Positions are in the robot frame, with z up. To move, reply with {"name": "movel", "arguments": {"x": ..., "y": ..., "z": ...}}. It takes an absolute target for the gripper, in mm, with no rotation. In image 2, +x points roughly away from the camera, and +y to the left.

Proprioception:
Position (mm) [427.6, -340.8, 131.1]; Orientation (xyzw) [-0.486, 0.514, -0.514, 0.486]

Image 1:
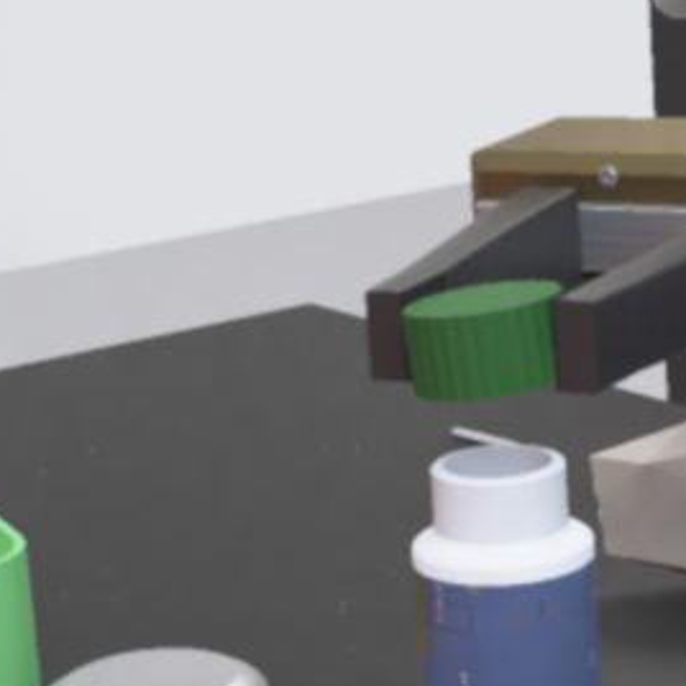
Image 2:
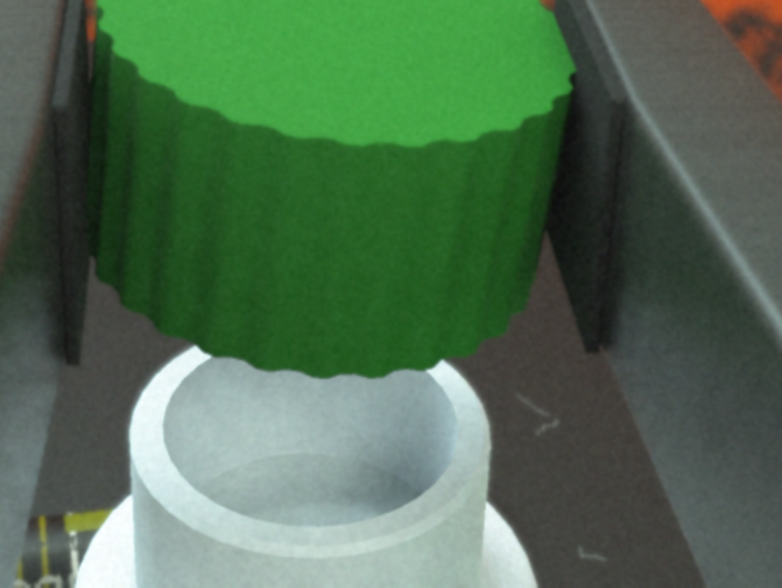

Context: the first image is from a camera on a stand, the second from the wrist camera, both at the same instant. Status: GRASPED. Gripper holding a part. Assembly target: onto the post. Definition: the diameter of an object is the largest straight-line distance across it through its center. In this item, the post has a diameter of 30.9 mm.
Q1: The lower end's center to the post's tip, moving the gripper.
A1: {"name": "movel", "arguments": {"x": 427.8, "y": -341.2, "z": 111.9}}
